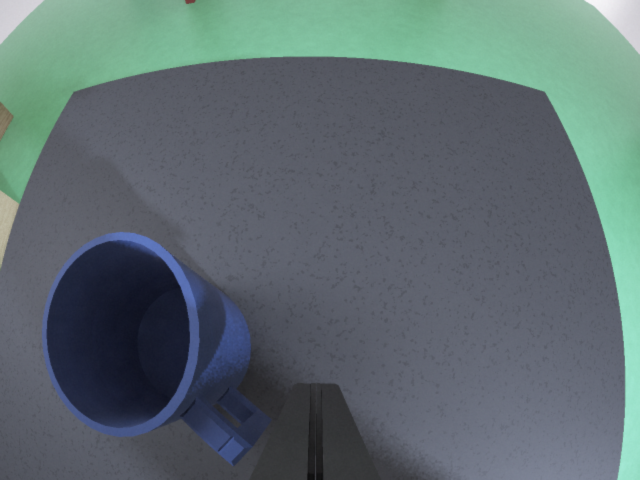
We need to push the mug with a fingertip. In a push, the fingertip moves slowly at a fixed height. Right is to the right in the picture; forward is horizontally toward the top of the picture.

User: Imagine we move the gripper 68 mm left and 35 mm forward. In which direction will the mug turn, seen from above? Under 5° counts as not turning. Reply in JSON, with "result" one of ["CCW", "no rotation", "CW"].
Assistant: {"result": "CCW"}
